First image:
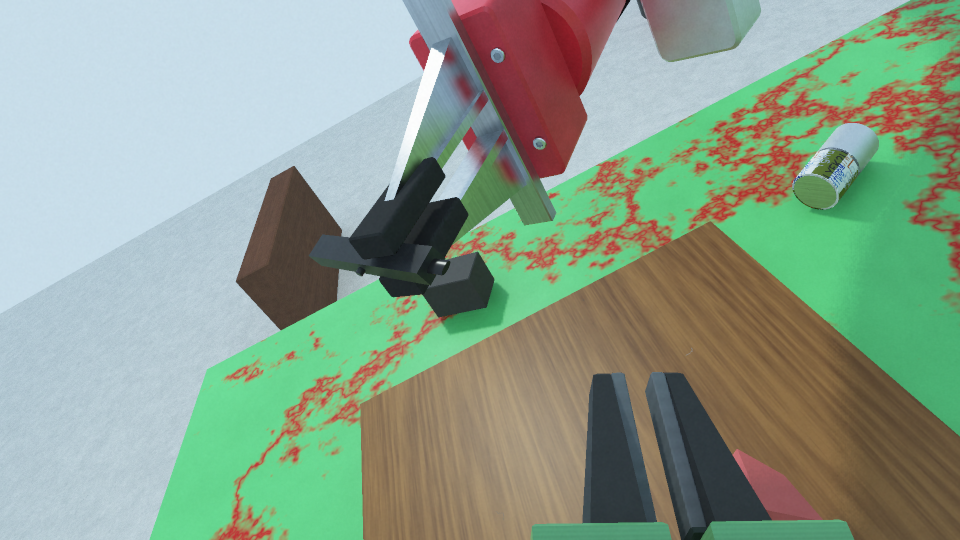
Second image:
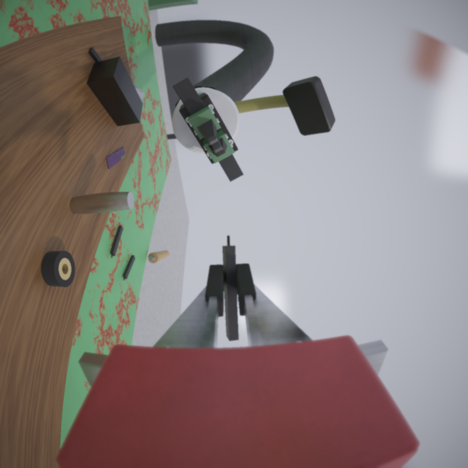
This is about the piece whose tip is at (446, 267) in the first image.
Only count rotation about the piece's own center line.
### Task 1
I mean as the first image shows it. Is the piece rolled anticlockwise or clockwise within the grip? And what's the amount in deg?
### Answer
anticlockwise, 13°
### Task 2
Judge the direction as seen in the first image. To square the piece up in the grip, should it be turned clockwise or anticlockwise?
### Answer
clockwise
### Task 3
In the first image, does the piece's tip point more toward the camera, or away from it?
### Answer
toward
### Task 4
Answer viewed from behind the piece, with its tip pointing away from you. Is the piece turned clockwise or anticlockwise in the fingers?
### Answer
clockwise
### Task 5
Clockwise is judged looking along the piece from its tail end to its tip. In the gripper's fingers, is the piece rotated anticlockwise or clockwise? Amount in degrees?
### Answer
clockwise, 13°
